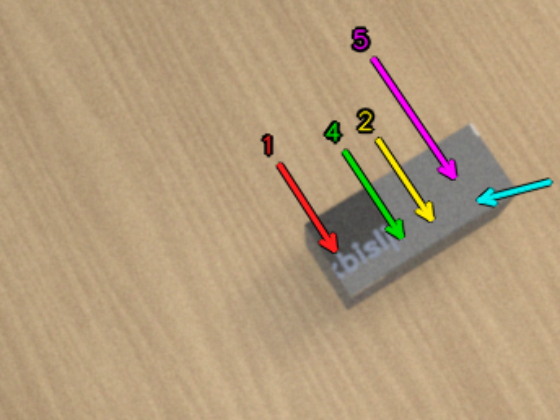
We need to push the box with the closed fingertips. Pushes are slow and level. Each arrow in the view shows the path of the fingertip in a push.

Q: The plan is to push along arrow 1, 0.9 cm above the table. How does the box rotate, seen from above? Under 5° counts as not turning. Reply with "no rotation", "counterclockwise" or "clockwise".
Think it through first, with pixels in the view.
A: The push goes from (279, 165) to (334, 249).
In the view, it goes mostly down.
The center of mass is at (406, 220). Projected to the push's height, it's at (405, 224).
The push's line passes left of the center of mass.
Pushing down, left of the center of mass, turns it counterclockwise.
Answer: counterclockwise
